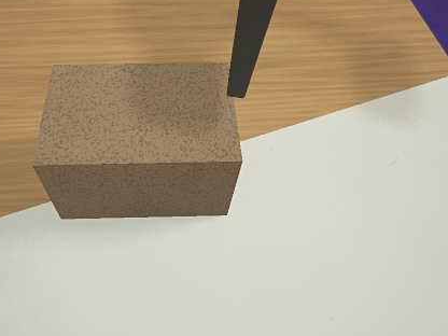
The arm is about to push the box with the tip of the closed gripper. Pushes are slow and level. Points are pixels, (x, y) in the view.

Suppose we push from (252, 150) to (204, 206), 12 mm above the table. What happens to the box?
It slides, and turns clockwise by about 20° (seen from above).
